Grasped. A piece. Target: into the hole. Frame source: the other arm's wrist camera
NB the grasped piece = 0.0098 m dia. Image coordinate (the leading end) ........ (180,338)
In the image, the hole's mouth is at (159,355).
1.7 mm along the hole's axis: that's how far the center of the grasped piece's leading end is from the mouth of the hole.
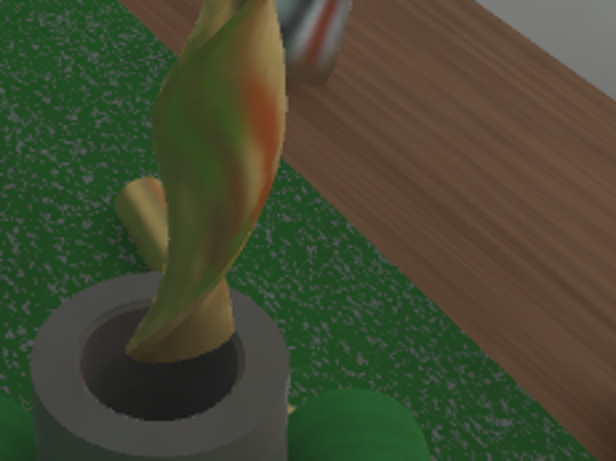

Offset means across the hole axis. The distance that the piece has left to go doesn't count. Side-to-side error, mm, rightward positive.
2 mm
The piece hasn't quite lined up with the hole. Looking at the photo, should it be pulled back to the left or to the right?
It should be pulled back to the left.
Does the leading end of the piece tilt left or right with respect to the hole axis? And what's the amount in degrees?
8.0° left
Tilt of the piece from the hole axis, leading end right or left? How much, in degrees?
8.0° left
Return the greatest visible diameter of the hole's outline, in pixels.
159
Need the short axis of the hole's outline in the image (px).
113
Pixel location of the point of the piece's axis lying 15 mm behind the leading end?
(207,180)
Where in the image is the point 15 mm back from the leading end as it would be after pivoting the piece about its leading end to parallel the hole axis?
(179,178)
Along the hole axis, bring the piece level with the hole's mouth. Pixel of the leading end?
(180,355)
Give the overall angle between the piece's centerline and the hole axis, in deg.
8.0
